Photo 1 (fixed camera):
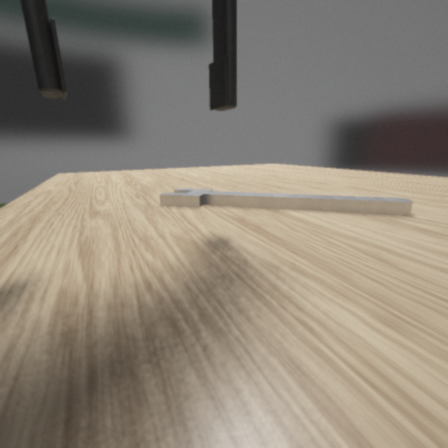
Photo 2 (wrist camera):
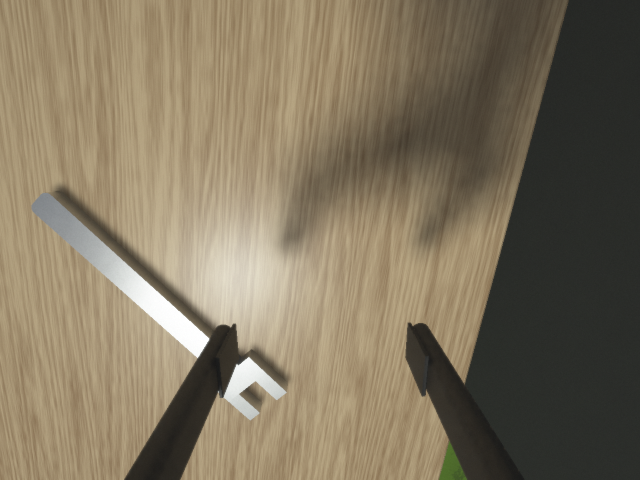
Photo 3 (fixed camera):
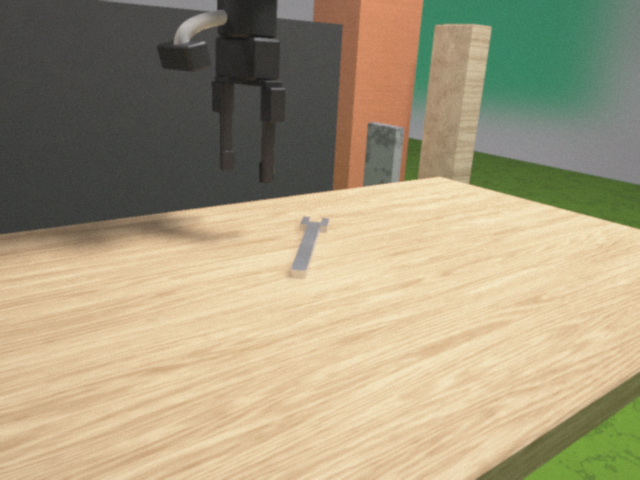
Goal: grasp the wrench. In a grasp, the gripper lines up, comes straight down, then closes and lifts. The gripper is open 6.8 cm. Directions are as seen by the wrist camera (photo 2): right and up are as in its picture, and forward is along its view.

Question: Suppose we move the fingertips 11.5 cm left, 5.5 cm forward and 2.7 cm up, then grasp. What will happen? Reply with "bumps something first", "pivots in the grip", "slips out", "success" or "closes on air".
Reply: success
